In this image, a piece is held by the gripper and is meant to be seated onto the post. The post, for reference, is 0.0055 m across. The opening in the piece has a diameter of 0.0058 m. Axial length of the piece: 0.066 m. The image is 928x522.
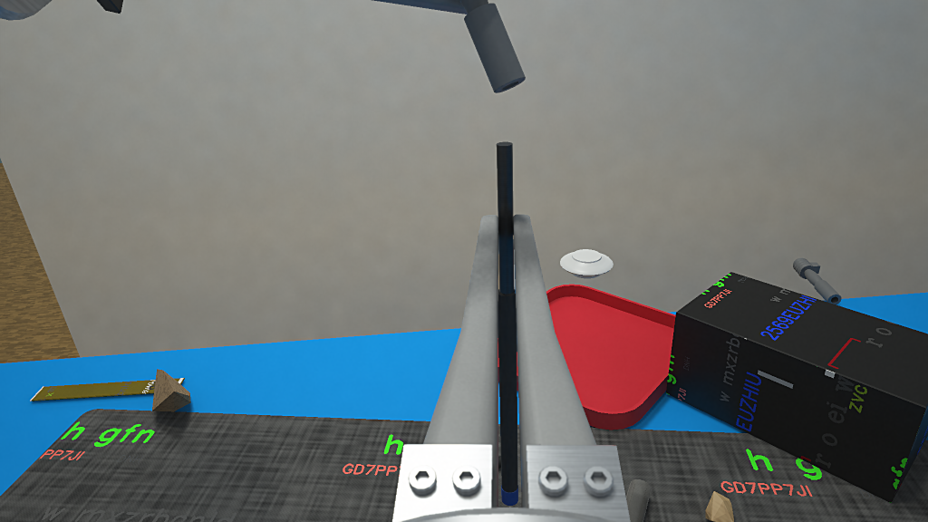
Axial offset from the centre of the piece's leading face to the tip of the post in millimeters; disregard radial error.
19.6 mm
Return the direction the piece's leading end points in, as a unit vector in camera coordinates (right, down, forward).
[0.39, 0.92, 0.06]
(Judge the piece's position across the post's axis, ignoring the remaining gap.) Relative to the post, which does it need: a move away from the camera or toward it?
away
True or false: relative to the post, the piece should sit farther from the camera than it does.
True
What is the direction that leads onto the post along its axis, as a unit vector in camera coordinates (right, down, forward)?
[0.04, 0.90, 0.43]
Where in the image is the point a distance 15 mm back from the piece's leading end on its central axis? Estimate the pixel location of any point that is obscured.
(491, 41)
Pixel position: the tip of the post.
(504, 143)
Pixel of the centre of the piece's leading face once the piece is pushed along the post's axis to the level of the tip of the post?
(510, 147)
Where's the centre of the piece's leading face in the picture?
(510, 85)
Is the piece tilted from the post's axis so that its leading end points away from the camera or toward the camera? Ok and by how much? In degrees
20 degrees toward
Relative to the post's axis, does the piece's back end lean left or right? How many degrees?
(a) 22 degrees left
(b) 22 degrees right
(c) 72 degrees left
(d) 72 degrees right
a
